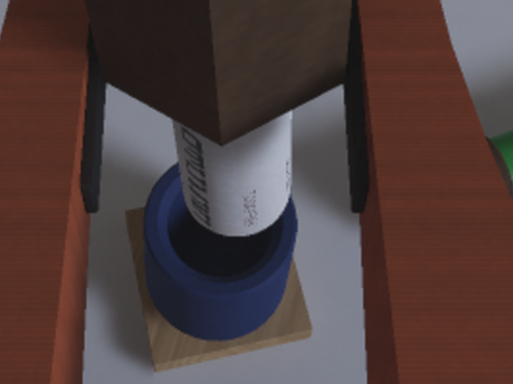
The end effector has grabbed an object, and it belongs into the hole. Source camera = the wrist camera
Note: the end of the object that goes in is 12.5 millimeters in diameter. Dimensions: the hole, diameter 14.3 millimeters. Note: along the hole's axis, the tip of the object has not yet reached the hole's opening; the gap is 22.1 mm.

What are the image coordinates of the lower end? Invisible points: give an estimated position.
(236,187)
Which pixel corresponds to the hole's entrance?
(220,220)
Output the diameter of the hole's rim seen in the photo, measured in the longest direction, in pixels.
107 px
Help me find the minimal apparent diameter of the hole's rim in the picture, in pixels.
102 px
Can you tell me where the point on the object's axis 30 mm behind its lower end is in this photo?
(228,62)
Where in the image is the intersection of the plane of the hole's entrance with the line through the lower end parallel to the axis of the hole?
(229,256)
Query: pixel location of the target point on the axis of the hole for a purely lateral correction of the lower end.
(226,148)
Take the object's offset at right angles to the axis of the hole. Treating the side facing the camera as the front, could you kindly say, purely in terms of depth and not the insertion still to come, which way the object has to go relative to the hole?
Toward the back
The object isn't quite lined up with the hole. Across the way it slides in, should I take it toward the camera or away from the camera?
away
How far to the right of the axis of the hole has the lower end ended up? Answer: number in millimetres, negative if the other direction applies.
1.6
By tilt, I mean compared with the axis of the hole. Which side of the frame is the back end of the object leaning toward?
Left
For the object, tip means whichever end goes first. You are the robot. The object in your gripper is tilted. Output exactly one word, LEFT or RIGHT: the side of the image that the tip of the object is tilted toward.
RIGHT
